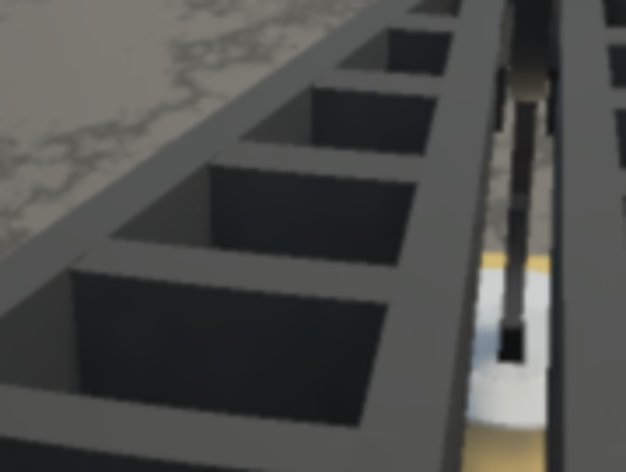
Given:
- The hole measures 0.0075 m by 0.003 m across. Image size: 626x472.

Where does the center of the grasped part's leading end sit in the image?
[512, 321]
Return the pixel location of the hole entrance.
[512, 341]
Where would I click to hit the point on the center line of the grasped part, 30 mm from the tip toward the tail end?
[529, 57]
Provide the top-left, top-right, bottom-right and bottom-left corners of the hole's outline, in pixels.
[499, 318], [527, 320], [525, 365], [496, 363]
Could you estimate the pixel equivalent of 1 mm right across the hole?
9.5
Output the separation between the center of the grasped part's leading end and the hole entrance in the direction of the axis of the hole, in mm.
3.3 mm
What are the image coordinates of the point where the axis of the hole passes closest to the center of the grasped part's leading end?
[514, 318]
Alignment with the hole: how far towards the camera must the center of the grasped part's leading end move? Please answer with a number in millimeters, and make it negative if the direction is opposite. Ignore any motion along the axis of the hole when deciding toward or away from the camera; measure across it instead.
-0.6
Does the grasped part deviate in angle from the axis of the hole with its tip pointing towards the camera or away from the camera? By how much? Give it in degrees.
towards, 7.4°
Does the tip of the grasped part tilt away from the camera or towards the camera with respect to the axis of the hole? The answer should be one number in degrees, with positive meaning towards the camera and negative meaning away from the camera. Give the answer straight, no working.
+7.4
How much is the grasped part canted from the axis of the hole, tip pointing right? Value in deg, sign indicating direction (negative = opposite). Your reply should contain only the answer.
+1.4
